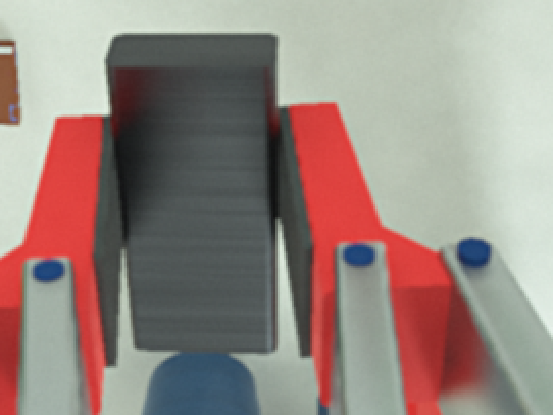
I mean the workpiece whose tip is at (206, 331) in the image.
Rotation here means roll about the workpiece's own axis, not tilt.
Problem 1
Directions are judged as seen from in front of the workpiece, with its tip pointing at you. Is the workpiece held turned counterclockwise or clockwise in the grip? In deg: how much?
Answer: 6.4° counterclockwise
